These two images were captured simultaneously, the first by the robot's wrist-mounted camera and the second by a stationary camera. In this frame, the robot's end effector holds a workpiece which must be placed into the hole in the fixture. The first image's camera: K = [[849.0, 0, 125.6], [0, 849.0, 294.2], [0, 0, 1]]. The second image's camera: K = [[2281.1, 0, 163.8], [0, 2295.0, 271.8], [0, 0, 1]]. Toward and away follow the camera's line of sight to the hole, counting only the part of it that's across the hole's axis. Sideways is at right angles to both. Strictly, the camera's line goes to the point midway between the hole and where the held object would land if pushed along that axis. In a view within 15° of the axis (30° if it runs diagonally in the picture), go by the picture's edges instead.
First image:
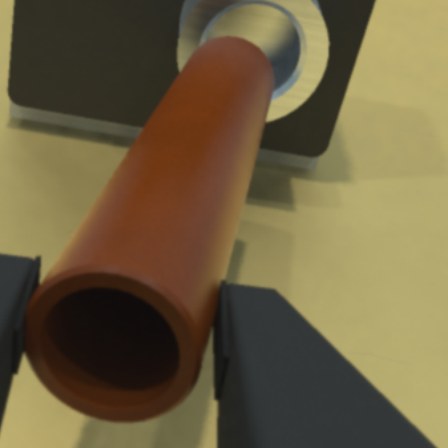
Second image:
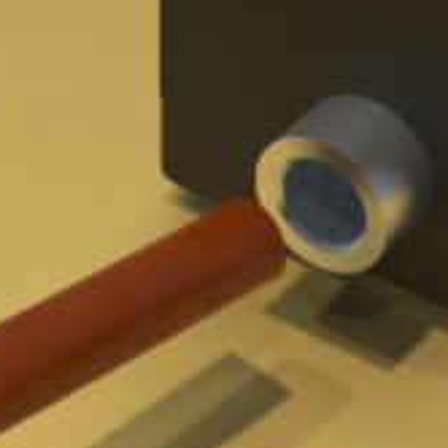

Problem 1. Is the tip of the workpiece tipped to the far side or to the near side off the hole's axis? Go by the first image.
far side

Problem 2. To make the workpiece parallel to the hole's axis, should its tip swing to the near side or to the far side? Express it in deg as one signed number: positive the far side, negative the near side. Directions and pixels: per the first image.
-8

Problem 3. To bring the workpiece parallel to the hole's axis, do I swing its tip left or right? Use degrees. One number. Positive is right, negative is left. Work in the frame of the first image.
-7

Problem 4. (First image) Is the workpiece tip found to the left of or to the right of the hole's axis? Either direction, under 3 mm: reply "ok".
left

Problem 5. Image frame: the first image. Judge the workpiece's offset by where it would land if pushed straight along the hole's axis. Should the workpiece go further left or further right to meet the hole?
right
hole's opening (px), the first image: (252, 54)
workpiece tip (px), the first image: (227, 83)
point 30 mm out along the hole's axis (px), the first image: (257, 95)
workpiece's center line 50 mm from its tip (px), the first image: (201, 142)
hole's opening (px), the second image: (319, 206)
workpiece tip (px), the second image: (253, 240)
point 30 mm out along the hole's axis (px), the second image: (257, 263)
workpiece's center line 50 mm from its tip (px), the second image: (119, 313)
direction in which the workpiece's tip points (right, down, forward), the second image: [0.72, -0.38, 0.59]
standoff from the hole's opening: 21 mm
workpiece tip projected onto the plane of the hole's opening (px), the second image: (298, 200)
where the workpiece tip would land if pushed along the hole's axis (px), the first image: (226, 54)

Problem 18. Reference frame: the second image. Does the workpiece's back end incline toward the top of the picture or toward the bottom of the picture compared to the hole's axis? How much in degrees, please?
up, 11 deg

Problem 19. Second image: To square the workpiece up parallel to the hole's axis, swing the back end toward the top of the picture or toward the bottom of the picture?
down
